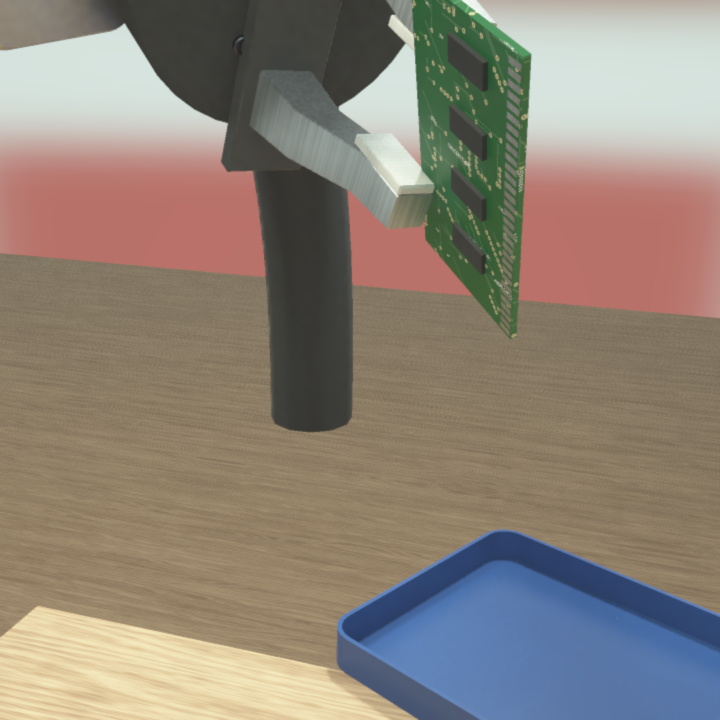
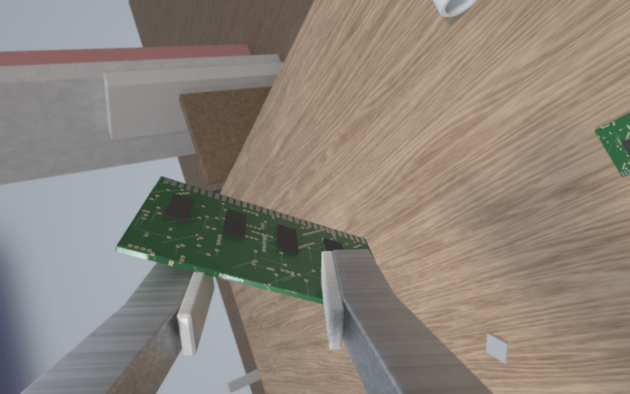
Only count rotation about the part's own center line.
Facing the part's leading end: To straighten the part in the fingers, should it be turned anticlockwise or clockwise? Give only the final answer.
Clockwise
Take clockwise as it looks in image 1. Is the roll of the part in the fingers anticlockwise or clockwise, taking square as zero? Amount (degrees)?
22° anticlockwise
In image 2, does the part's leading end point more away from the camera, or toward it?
Away
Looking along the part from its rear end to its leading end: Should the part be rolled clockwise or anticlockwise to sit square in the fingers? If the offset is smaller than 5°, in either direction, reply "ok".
Anticlockwise
